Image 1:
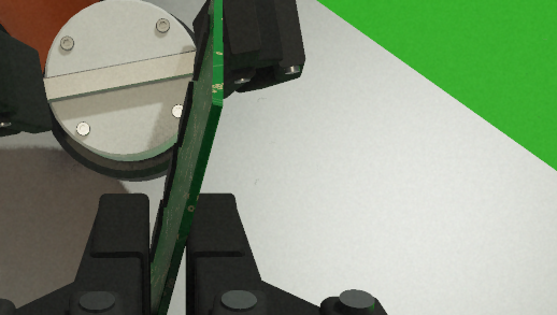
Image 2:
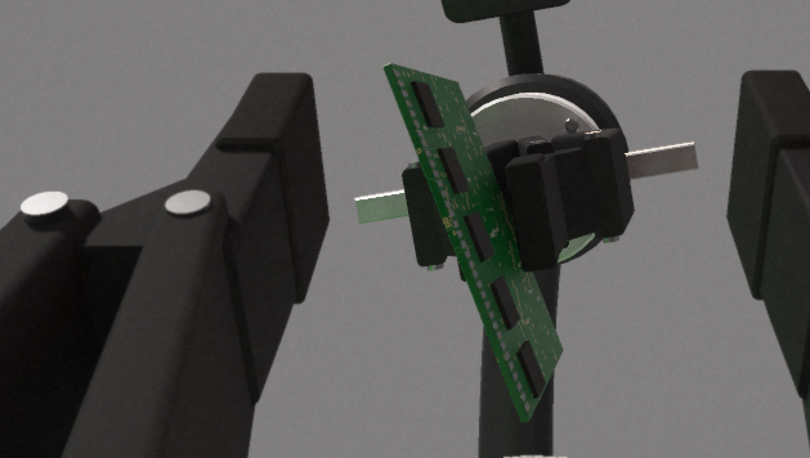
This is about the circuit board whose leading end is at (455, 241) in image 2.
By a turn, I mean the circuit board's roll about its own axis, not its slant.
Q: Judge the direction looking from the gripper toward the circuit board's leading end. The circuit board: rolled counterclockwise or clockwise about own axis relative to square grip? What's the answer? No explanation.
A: clockwise
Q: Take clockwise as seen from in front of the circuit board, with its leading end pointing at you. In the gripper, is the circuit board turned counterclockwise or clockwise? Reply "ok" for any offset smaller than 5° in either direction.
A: counterclockwise
